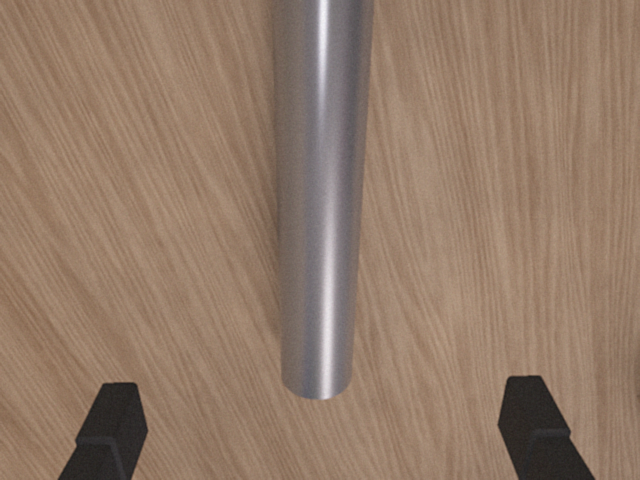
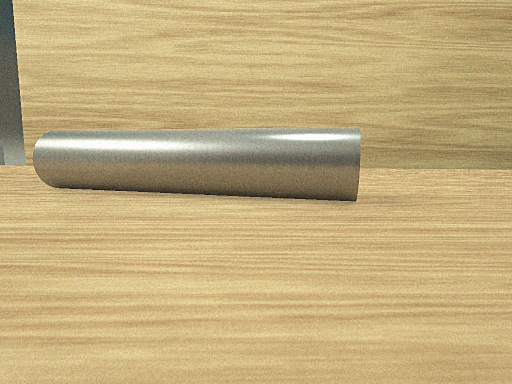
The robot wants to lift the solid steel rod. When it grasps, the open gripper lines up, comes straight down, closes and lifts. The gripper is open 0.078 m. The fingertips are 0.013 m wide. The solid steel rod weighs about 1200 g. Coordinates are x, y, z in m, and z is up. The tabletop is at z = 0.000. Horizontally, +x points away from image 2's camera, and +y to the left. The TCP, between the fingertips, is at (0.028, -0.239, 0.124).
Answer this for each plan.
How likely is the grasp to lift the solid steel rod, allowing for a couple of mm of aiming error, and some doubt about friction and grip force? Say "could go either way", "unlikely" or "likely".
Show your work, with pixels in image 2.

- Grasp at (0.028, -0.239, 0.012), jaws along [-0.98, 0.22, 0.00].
Open fingertips: (159, 177) and (222, 168)
Their height above the table: 0.012 m
Way in: clear.
The fingers overlap it by 0.022 m from their tips.
Width at the pads: 0.034 m
Once gripped, the pads press on it head-on.
Weight: about 1200 g
Center of mass: (189, 161), 0.006 m horizontally from the middle of where it's gripped
The pads can hold that.
Answer: likely
